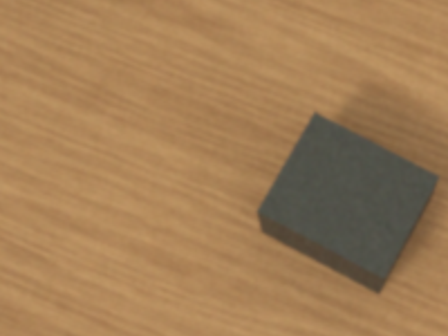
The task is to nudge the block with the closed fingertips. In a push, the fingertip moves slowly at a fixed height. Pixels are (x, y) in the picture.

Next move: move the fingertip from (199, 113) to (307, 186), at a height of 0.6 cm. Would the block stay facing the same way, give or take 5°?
Yes.
